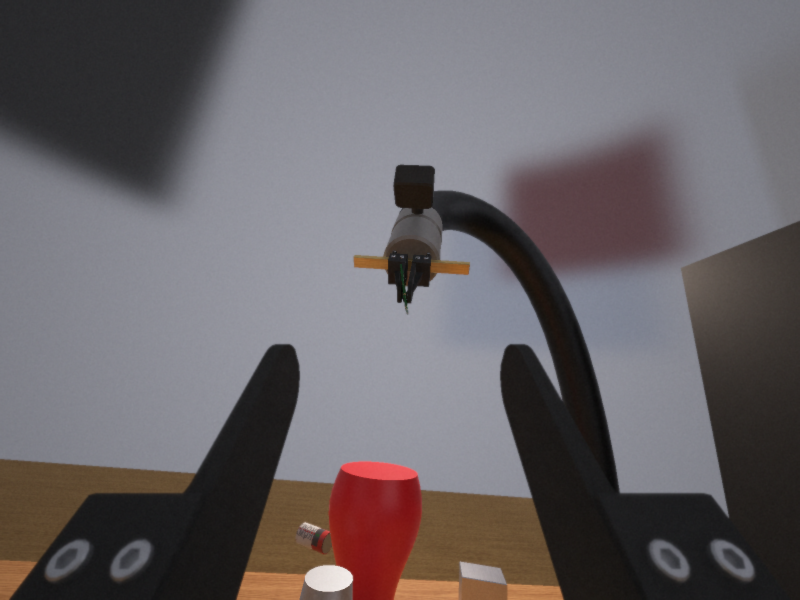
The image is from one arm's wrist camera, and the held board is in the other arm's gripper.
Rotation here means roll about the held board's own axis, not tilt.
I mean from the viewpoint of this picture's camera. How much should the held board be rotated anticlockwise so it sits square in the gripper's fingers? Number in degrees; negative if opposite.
-12
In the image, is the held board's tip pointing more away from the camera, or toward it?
toward
